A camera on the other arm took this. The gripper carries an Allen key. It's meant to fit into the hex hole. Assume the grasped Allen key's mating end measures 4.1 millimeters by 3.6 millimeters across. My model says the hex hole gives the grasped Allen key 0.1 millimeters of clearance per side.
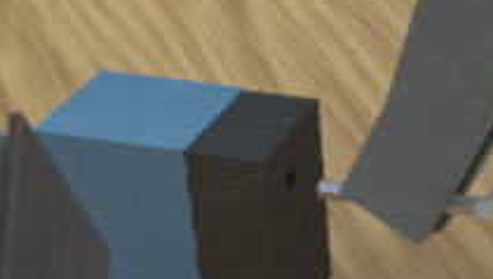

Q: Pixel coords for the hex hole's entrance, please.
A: (290, 179)

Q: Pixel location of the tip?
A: (319, 189)

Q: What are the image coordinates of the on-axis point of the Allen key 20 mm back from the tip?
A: (417, 199)

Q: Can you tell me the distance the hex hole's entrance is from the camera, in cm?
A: 32.0 cm

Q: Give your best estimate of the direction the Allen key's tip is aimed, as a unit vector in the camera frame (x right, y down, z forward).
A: [-0.97, -0.11, 0.24]

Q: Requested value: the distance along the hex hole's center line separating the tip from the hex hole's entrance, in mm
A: 5.8 mm

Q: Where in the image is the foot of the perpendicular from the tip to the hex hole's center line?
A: (317, 182)

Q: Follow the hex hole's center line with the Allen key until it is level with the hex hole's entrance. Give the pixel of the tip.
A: (293, 185)

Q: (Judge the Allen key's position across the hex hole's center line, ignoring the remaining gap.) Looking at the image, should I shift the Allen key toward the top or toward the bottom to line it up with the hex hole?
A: Shift it toward the top of the image.

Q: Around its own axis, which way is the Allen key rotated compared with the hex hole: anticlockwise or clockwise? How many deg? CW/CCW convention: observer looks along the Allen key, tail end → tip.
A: Hard to tell from this view: probably between 26° clockwise and 27° anticlockwise. A closer look or another angle would help.

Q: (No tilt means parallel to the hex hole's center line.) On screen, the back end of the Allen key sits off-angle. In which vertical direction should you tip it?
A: Down

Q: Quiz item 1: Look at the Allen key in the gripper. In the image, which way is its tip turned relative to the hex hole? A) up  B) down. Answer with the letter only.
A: B

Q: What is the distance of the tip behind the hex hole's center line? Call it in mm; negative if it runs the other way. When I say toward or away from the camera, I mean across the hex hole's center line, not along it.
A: +1.8

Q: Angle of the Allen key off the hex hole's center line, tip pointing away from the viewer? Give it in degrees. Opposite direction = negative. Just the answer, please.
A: -3
